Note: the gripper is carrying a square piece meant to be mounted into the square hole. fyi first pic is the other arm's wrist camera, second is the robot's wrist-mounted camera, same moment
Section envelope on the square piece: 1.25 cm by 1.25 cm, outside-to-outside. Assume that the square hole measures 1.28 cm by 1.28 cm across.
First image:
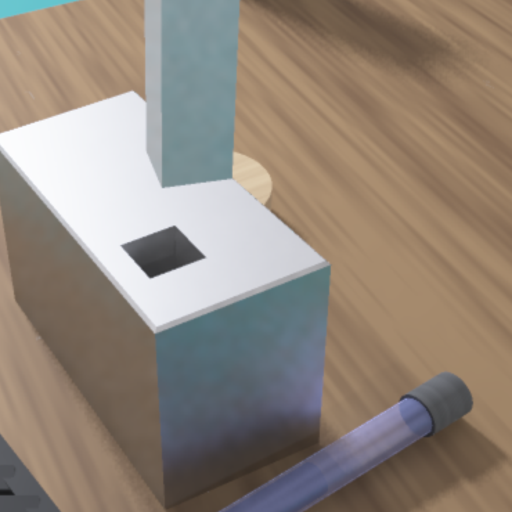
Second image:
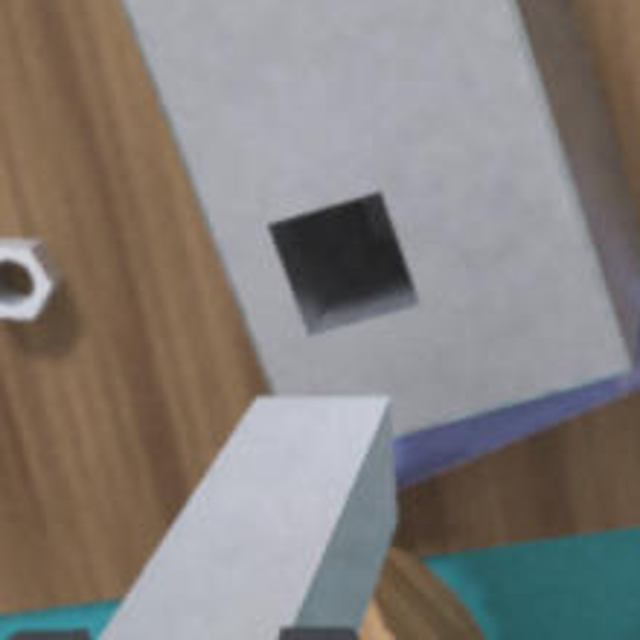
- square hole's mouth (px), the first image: (162, 251)
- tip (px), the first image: (188, 164)
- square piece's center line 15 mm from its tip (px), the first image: (189, 89)
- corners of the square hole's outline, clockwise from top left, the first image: (119, 245), (174, 225), (206, 257), (149, 279)
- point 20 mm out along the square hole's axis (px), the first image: (158, 167)
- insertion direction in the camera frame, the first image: [0.10, 0.78, 0.62]
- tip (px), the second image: (327, 460)
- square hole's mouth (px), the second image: (344, 264)
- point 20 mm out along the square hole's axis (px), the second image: (304, 316)
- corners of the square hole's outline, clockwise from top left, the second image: (267, 224), (380, 191), (420, 304), (308, 336)
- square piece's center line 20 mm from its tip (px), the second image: (289, 539)
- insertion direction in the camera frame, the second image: [0.02, -0.33, 0.94]
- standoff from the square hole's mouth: 27.6 mm
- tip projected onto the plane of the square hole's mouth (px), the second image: (378, 371)
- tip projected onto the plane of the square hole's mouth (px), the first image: (191, 285)
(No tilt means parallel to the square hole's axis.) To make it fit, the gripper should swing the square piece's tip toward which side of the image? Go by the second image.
Right
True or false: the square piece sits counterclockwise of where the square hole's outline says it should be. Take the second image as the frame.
False.
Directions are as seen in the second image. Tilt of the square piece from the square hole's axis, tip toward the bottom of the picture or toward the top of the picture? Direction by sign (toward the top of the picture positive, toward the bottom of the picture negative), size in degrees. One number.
-1
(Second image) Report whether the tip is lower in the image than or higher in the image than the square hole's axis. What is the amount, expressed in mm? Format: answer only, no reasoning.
11.8 mm lower
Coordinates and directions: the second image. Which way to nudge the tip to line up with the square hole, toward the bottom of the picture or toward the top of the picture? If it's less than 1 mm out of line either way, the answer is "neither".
up
